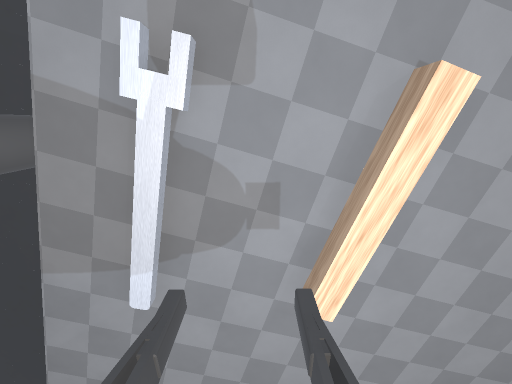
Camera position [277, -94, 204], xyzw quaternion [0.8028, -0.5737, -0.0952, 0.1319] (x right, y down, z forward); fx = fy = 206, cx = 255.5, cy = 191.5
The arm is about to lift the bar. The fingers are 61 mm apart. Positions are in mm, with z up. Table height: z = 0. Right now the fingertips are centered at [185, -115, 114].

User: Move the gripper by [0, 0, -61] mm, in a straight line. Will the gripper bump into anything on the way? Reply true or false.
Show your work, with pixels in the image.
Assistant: Path of the gripper's tip: [240, 298] to [245, 239]
Height above the table: 114 mm to 53 mm
Nothing is in the way.
Answer: false

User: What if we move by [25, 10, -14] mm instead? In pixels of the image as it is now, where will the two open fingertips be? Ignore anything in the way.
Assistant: [185, 243] and [290, 242]

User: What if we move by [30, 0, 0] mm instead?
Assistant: [199, 255] and [316, 254]

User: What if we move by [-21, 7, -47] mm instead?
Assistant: [190, 268] and [266, 267]

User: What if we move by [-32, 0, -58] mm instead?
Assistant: [199, 272] and [268, 271]
